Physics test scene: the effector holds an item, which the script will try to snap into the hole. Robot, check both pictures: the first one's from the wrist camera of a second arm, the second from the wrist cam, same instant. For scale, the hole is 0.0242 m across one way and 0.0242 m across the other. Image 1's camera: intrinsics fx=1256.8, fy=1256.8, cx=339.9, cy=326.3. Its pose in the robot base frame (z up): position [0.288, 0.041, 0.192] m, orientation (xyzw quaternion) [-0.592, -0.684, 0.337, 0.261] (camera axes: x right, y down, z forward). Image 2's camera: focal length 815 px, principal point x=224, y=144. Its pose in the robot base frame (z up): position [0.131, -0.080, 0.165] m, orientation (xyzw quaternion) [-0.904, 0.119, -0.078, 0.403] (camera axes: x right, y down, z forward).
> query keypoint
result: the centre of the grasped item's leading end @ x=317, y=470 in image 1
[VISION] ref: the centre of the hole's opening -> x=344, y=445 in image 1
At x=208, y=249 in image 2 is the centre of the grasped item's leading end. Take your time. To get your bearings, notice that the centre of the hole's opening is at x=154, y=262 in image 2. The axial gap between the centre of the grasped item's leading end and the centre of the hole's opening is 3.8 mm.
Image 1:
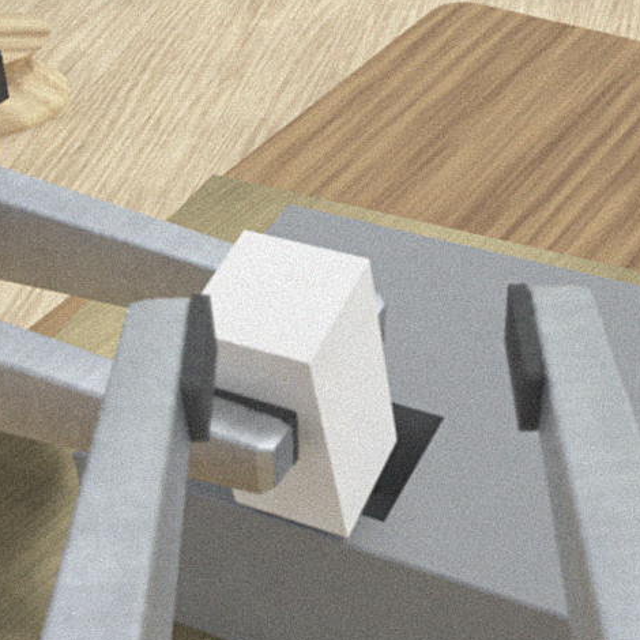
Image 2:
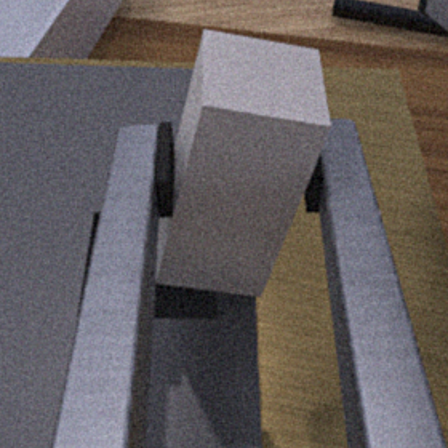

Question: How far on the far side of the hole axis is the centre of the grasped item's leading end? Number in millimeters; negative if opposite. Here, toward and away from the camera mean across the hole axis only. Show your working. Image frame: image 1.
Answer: Image 1: tip at x=317, y=470, hole at x=344, y=445
Image 2: tip at x=208, y=249, hole at x=154, y=262
Let g be the gap along the axis, d the offset away from image 1's camera, and s the offset to the right in image 1
s ≈ -4.4 mm
In image 1 it looks -3.5 mm out along the axis: 0.71 g + 0.71 d + 0.01 s = -3.5
In image 2 it looks 2.0 mm out along the axis: 0.64 g - 0.31 d + 0.7 s = 2.0
Solving: g = 3.8 mm, d = -8.6 mm
Final answer: -8.6
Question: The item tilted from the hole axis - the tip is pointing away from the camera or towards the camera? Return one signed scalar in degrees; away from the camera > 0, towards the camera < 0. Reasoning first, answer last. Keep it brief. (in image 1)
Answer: If it were straight, the item would be seen about 44° from end-on
It's seen about 36° from end-on
Its upper end leans 44 - 36 = 8° towards the camera, so its tip points away from the camera
Final answer: +8
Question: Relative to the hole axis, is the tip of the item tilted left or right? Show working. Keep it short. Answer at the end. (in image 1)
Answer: Tip at x=317, y=470
30 mm back along its center line: x=286, y=340
If it were straight, that would be at x=305, y=315
The difference has a component of 20.0 px left
At about 7.52 px/mm, that's 20.0 / 7.52 = 2.7 mm
Its upper end leans asin(2.7 / 30) = 5° that way, so its tip points right
Final answer: Right
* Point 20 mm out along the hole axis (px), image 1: x=339, y=349
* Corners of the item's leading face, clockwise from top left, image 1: x=289, y=409, x=396, y=440, x=347, y=537, x=236, y=501
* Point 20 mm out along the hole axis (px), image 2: x=152, y=182
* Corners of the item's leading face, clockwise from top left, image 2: x=160, y=204, x=256, y=218, x=261, y=297, x=155, y=283
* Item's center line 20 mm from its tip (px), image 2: x=234, y=169
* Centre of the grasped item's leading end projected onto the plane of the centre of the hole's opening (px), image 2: x=208, y=263
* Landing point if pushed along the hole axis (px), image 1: x=318, y=488
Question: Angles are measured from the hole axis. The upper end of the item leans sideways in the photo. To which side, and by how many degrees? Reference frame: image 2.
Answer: Right, 10°
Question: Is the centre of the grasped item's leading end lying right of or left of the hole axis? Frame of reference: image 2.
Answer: Right
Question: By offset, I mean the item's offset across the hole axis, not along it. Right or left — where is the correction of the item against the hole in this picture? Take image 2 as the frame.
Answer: Left
